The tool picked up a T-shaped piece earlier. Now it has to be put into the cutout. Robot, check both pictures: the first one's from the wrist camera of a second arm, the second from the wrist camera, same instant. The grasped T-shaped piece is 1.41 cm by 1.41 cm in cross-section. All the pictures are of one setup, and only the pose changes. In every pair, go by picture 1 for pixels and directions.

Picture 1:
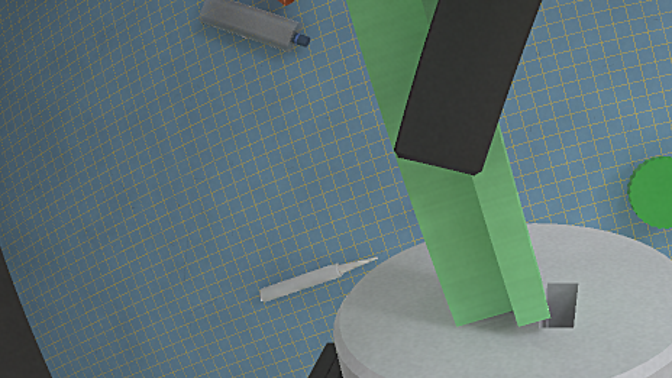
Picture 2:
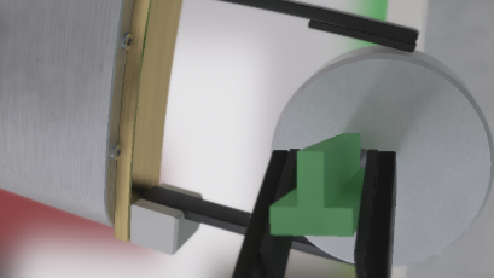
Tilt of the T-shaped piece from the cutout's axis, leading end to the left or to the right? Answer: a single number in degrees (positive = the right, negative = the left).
+12
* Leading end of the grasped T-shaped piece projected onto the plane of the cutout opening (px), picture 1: (501, 315)

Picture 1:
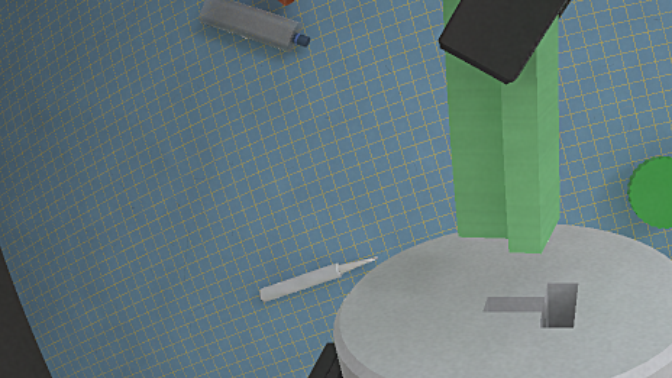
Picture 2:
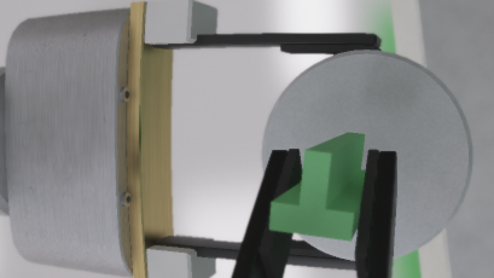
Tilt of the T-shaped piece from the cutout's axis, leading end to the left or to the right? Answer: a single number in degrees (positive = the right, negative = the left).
0
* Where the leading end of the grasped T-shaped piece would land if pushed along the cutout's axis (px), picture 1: (510, 296)
